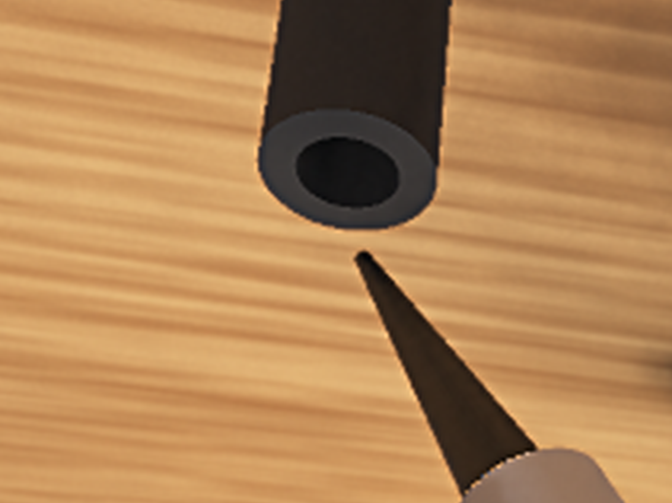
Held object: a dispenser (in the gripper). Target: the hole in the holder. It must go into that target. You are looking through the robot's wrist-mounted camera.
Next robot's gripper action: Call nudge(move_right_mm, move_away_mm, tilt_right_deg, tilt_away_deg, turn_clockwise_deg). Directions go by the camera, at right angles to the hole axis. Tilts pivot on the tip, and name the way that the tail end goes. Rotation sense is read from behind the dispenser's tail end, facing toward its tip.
nudge(-2.4, -0.6, -25, 18, 0)
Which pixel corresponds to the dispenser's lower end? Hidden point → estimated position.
(362, 257)
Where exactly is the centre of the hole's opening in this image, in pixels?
(348, 173)
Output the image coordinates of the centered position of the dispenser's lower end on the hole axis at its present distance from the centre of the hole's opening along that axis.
(339, 250)
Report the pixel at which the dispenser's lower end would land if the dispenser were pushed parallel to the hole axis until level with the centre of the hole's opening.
(370, 181)
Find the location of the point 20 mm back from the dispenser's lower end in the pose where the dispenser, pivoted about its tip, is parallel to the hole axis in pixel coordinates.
(345, 420)
